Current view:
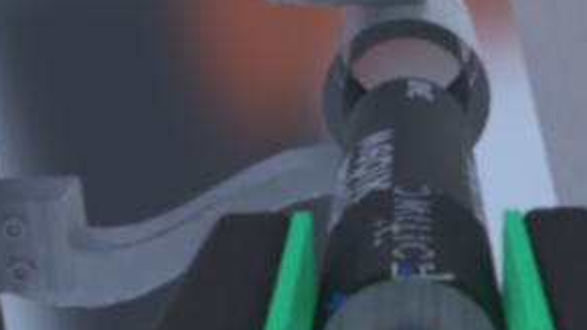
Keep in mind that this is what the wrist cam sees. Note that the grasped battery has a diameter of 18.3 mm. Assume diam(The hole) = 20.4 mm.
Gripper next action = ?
Move the grasped battery 1.9 mm toward the camera. Then push it straight in.
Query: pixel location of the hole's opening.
(406, 101)
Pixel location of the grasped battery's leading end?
(407, 136)
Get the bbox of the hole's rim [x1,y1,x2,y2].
[342, 38, 470, 162]
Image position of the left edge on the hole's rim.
(341, 103)
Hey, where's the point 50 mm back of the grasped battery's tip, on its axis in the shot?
(408, 287)
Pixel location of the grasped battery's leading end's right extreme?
(469, 135)
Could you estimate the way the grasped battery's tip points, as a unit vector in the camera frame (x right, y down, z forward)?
[0.00, -0.35, 0.94]
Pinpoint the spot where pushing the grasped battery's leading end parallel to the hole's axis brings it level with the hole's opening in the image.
(407, 113)
